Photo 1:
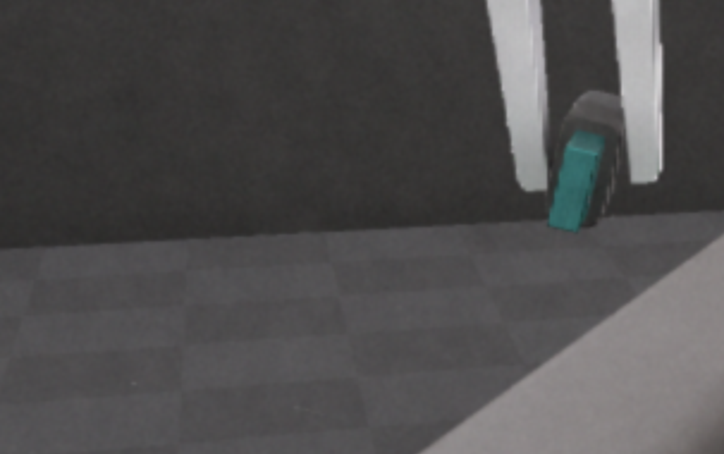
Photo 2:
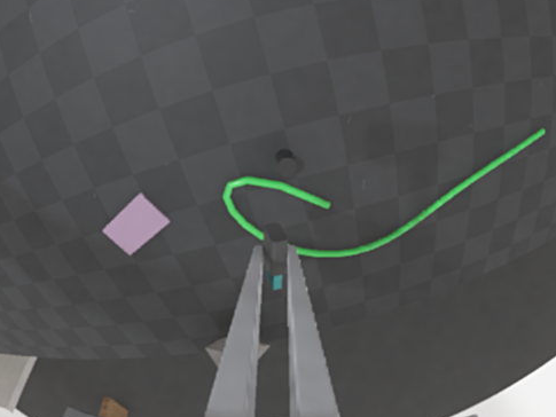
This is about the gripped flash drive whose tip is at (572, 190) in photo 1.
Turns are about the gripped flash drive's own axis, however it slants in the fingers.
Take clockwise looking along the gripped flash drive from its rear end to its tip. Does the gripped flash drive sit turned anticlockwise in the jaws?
yes

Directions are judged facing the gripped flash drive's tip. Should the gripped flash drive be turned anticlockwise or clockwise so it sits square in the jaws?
anticlockwise

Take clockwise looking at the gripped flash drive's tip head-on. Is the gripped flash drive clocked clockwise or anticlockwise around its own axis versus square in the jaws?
clockwise
